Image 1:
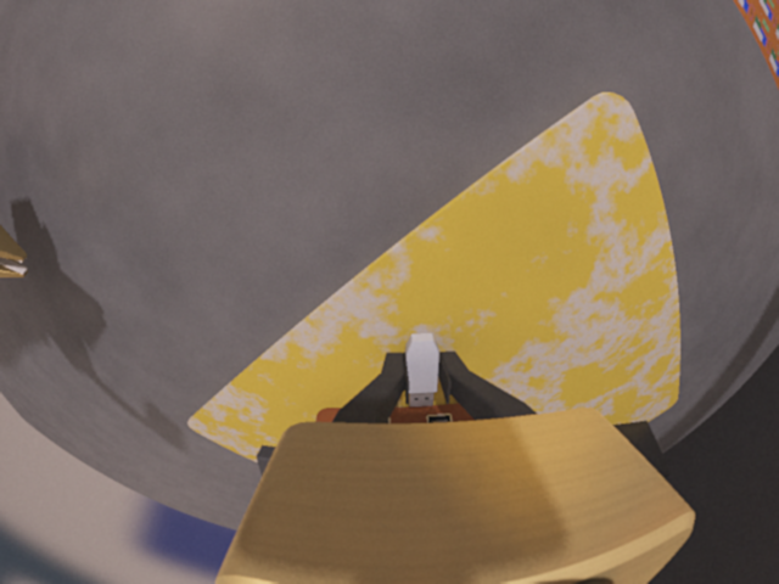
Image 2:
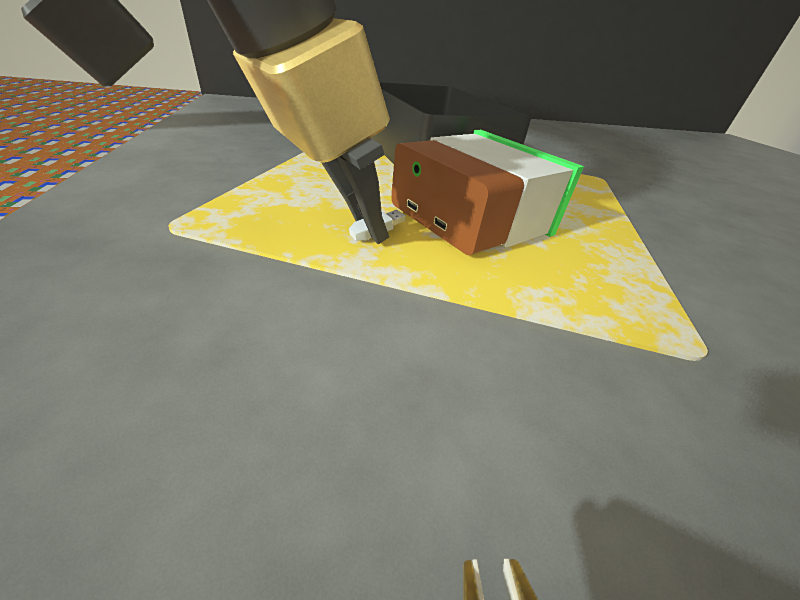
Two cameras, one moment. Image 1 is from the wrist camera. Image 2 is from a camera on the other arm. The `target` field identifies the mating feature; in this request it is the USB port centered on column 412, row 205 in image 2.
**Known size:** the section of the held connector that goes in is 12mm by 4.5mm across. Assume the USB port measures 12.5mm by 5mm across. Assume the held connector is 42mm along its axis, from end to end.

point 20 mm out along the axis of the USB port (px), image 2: (391, 209)
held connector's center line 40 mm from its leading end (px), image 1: (422, 341)

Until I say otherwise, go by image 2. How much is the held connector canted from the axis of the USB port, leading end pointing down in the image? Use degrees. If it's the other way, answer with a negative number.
-8
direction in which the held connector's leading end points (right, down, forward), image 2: [0.82, -0.42, 0.38]
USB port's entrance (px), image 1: (439, 419)
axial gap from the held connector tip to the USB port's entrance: 18 mm
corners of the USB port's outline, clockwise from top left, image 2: (407, 199), (417, 205), (416, 211), (407, 205)

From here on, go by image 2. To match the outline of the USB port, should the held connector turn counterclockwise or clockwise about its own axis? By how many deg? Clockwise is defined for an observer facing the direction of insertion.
0 deg
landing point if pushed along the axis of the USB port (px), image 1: (420, 420)
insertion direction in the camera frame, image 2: [0.81, -0.30, 0.50]
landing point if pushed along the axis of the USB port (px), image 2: (420, 210)
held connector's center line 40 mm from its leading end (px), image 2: (355, 233)
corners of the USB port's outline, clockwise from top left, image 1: (428, 416), (449, 414), (450, 422), (428, 423)
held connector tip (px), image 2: (401, 214)
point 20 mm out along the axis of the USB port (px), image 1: (441, 400)
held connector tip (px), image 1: (421, 403)

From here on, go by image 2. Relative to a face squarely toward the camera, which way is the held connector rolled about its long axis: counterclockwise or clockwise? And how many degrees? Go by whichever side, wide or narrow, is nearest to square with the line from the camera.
clockwise, 35 deg
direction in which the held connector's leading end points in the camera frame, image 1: [0.05, 0.89, 0.45]

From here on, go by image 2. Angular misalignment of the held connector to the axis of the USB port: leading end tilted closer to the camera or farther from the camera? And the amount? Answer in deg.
closer, 5 deg

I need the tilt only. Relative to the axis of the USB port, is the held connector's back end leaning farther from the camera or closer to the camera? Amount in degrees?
farther, 5 deg

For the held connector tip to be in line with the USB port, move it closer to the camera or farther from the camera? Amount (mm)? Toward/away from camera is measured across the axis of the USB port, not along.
farther, 9 mm

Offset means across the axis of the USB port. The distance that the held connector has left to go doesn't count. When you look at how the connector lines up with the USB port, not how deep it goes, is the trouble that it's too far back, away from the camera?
No

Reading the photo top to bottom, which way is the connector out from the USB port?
Toward the bottom

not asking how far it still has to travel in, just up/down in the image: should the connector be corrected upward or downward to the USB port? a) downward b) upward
b

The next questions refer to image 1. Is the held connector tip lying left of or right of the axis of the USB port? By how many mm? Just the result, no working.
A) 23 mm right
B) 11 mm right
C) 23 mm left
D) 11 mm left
D

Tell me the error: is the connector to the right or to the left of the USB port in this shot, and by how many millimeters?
To the left, 11 millimeters
